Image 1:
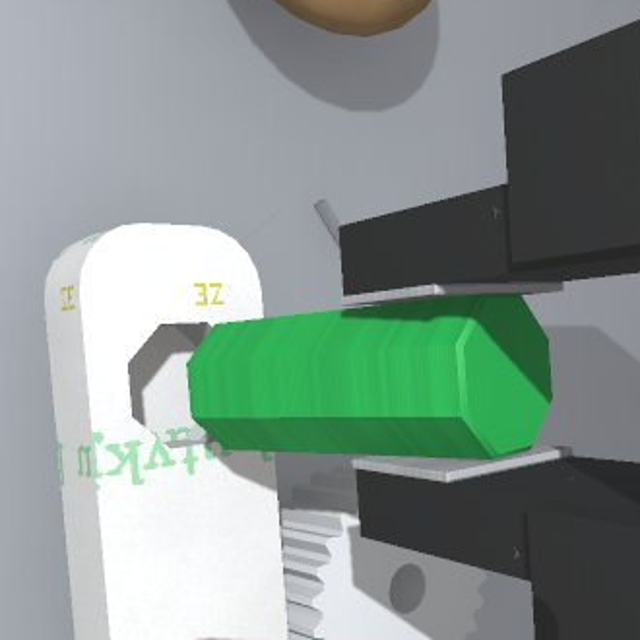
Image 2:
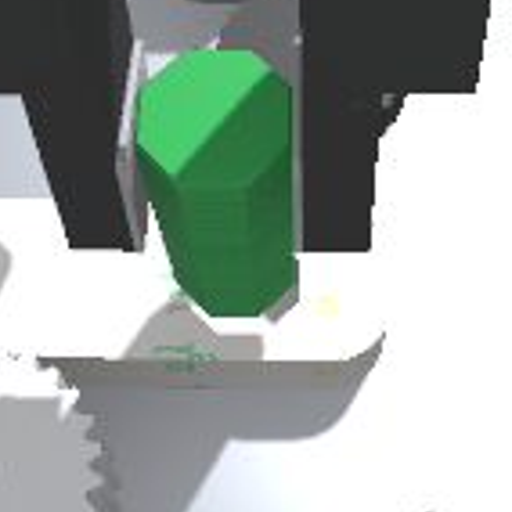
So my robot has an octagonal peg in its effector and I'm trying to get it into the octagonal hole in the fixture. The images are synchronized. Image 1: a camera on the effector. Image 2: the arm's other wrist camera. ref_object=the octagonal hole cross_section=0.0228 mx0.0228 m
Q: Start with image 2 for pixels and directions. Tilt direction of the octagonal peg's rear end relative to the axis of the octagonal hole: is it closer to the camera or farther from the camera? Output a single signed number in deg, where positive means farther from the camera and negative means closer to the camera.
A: -6.8

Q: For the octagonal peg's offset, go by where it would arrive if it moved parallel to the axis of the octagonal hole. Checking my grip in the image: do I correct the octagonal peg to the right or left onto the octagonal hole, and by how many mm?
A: Right, 0.8 mm

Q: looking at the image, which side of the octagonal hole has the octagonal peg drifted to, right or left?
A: left

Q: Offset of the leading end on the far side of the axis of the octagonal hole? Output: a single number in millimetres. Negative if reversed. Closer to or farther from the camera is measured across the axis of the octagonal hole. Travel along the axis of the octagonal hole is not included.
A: -2.5

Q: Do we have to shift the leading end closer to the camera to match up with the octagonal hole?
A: no
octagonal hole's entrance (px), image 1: (189, 384)
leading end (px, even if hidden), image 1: (239, 384)
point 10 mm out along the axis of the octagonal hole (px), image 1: (217, 383)
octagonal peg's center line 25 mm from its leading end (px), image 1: (339, 380)
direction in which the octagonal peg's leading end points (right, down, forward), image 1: [-0.79, 0.03, 0.61]
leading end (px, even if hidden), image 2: (235, 262)
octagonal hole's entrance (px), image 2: (242, 280)
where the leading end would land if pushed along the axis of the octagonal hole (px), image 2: (239, 292)
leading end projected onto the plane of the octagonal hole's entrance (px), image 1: (202, 385)

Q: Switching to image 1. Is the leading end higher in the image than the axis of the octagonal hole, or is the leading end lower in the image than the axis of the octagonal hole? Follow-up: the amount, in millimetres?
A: 0.2 mm lower

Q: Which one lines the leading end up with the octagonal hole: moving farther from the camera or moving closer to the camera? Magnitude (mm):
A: 2.7 mm closer

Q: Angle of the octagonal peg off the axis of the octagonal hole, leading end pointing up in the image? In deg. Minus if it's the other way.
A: -1.0
